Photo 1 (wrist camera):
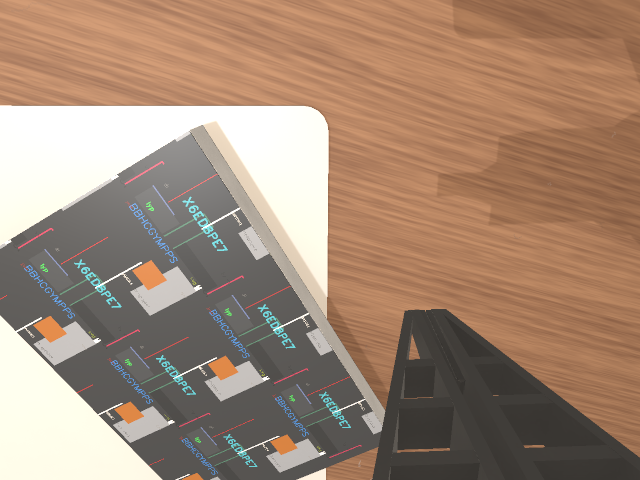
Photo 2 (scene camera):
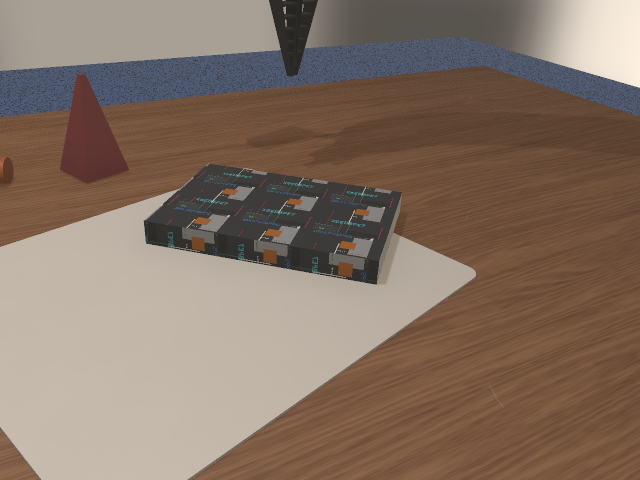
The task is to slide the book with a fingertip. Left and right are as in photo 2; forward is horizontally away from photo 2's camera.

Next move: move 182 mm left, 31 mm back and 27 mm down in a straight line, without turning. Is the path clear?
Yes.
